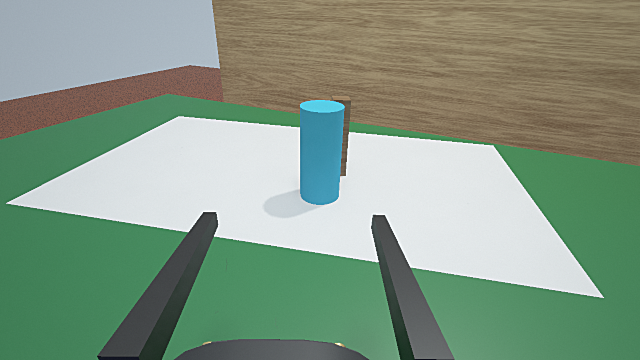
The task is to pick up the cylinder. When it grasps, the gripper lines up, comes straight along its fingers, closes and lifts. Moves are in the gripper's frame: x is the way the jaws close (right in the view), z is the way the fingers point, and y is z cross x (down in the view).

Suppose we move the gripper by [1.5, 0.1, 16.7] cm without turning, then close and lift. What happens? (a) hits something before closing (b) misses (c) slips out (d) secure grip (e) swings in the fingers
b

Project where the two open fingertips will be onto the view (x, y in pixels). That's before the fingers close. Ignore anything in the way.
[278, 121] and [361, 123]

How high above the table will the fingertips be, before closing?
10.0 cm

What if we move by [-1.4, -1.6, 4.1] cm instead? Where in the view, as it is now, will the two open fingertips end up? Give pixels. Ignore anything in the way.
[208, 159] and [341, 161]

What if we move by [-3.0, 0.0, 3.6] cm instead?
[185, 183] and [315, 186]
